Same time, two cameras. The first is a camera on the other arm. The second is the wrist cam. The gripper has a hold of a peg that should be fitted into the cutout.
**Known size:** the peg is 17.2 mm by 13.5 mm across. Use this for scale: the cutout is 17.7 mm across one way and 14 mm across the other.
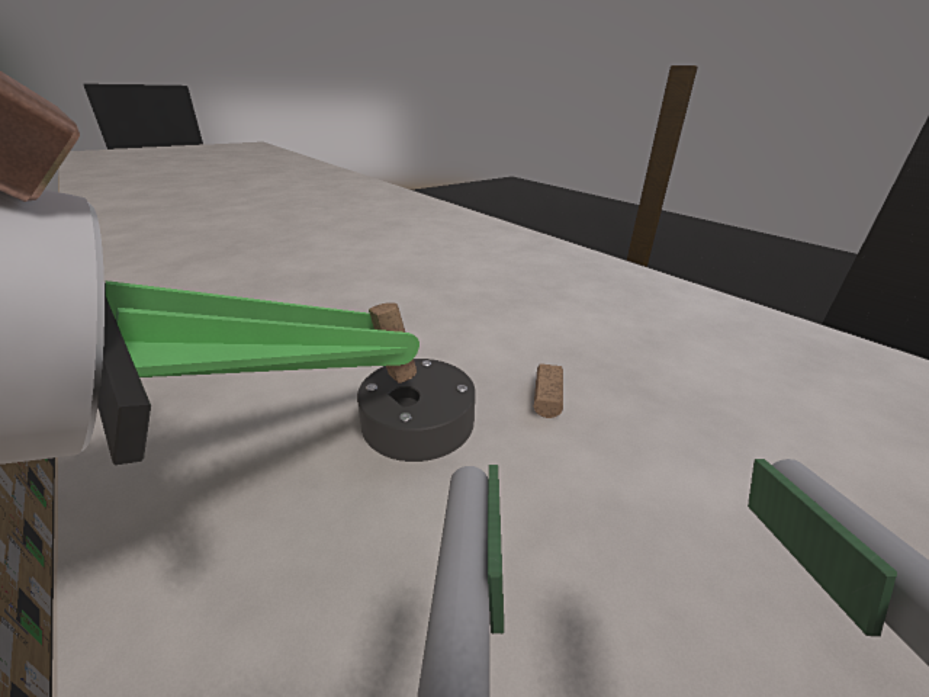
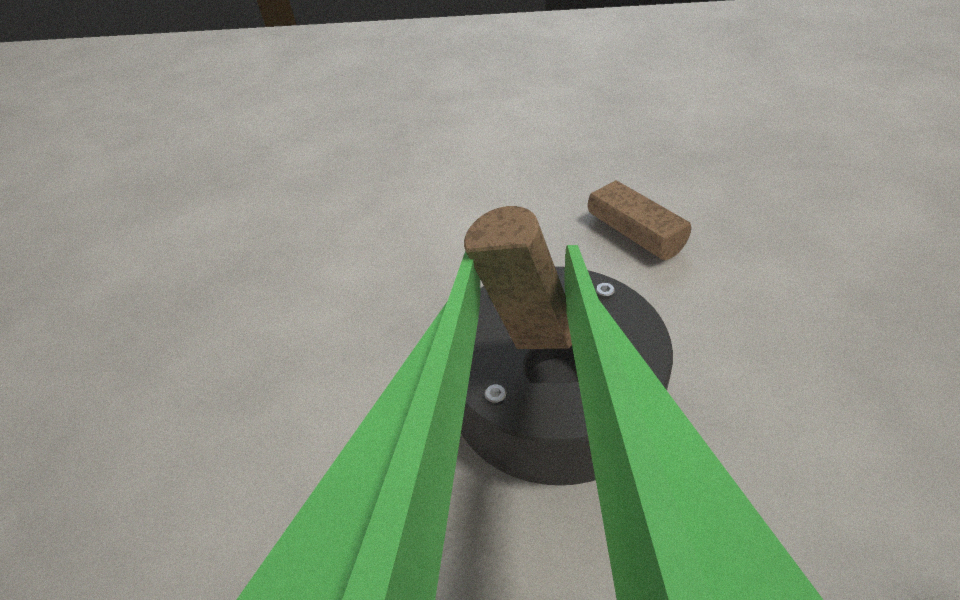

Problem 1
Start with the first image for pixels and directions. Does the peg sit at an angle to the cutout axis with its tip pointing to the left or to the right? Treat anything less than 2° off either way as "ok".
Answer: right

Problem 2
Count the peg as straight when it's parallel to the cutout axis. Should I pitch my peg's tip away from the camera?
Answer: Yes.

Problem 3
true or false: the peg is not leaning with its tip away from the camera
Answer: true

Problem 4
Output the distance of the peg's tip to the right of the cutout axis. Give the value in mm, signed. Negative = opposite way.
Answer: -0.2

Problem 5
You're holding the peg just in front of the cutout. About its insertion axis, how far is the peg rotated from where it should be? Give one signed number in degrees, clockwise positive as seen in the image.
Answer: +11°

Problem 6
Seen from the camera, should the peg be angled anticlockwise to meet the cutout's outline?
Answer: Yes

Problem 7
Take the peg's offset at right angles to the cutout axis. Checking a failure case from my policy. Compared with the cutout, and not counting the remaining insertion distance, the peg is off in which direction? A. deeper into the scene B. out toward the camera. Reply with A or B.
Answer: A
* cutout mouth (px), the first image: (403, 396)
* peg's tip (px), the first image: (401, 375)
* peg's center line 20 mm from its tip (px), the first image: (391, 342)
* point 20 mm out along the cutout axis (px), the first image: (401, 366)
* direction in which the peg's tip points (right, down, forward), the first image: [0.21, 0.89, 0.40]
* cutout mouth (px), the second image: (556, 366)
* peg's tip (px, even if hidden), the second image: (545, 334)
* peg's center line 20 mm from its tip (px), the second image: (524, 287)
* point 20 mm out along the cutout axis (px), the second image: (557, 316)
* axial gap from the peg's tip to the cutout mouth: 11.5 mm
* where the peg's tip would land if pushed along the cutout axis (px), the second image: (545, 361)
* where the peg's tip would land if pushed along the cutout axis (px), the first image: (402, 392)

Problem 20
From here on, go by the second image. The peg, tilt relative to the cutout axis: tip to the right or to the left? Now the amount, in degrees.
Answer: 14° right

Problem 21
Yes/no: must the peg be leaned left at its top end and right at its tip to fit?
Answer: no
